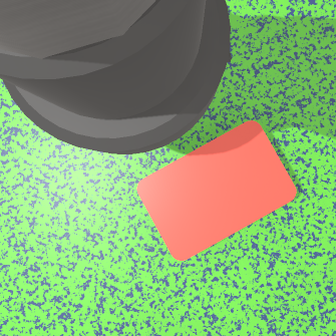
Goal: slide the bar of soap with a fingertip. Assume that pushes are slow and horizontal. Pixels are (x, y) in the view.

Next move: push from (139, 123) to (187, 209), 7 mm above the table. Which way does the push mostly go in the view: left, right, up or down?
down

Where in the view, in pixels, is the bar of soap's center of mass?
(214, 188)

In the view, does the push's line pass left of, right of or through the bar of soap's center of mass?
Left of it

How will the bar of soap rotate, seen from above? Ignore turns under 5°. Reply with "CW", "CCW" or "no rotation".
CCW
